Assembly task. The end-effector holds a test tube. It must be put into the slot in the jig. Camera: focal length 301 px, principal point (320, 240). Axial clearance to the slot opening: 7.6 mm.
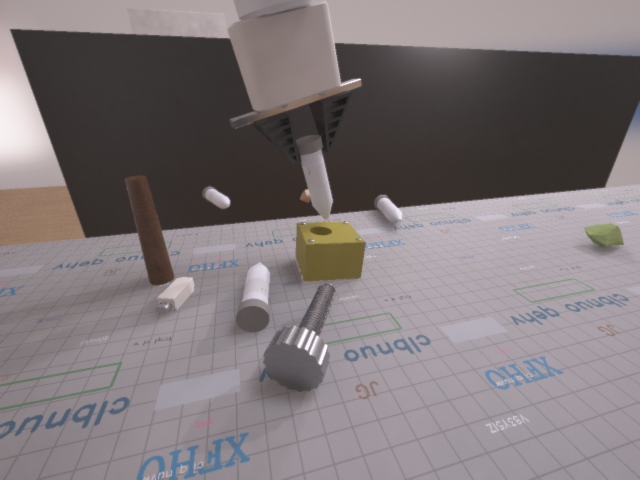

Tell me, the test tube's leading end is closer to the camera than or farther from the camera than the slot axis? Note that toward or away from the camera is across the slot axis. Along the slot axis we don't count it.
Farther
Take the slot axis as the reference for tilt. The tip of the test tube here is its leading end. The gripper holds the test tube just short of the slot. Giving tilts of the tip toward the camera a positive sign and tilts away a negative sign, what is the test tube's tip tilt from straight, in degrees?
-11°
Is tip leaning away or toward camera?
away
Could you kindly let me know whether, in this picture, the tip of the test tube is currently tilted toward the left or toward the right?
The tip is tilted toward the right.
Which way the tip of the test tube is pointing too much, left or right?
It points too much to the right.
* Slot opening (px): (321, 230)
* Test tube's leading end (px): (326, 218)
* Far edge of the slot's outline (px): (321, 226)
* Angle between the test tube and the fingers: 0 degrees
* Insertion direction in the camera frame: [-0.07, 0.91, 0.40]
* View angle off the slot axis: 68 degrees
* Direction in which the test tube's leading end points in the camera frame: [0.22, 0.81, 0.55]
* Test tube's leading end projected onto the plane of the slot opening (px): (325, 225)
